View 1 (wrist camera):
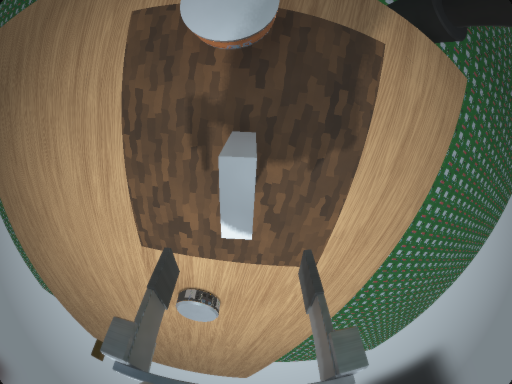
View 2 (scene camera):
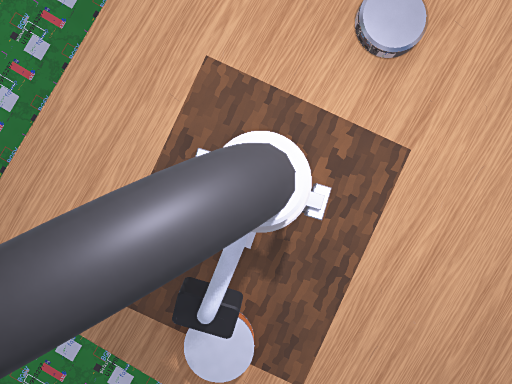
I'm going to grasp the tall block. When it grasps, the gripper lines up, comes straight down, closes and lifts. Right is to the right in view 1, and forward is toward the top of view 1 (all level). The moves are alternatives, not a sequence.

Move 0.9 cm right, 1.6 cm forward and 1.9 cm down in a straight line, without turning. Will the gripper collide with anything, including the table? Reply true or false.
false

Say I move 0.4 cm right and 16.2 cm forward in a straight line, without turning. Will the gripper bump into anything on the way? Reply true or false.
false

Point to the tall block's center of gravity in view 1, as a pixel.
(240, 178)

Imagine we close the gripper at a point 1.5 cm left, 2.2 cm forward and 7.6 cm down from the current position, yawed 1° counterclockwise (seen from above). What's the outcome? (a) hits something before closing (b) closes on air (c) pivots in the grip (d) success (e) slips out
d

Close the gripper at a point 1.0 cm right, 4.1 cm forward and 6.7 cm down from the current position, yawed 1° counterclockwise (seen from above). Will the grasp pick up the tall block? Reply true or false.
true
